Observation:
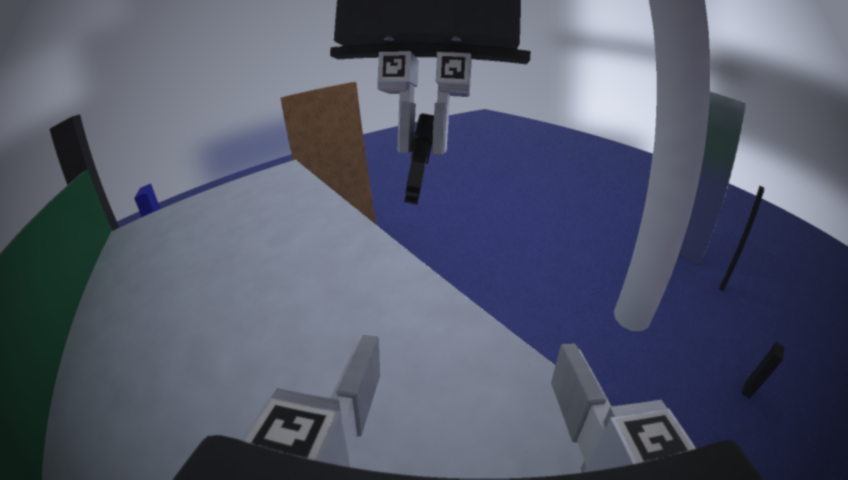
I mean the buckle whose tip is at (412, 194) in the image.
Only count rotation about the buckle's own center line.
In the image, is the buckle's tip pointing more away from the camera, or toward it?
toward

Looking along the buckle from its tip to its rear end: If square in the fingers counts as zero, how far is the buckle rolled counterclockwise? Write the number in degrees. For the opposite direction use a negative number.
-11
